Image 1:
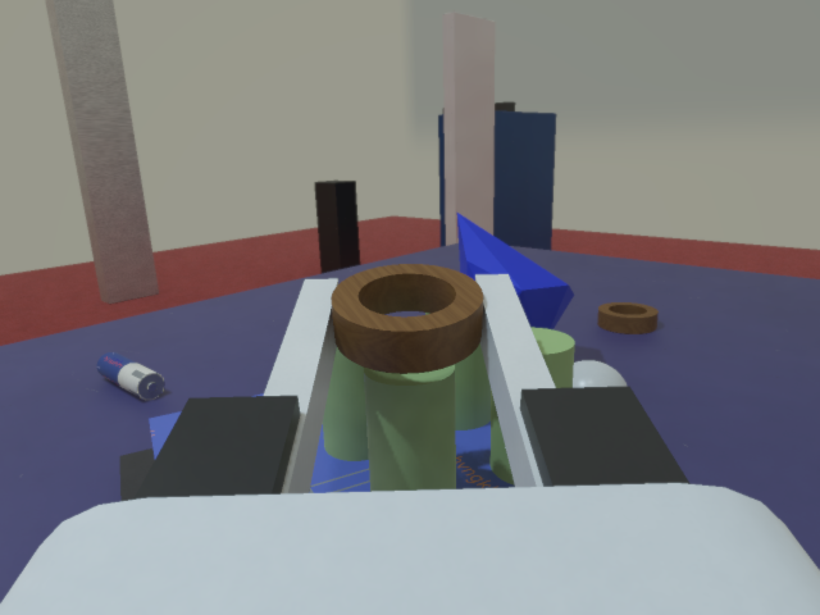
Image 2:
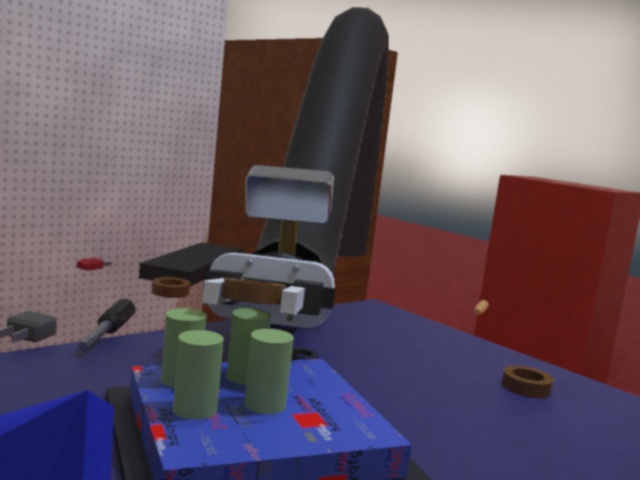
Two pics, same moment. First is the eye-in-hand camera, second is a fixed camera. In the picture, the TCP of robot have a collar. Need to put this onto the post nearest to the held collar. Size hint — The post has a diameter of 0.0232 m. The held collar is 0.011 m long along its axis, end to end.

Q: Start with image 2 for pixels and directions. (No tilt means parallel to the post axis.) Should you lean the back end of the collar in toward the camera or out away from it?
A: toward
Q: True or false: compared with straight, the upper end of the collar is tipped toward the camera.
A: False
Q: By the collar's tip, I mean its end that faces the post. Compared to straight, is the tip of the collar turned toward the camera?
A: Yes
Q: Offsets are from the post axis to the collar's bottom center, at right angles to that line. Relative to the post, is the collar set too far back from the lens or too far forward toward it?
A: Too far forward toward the lens, 1 mm.
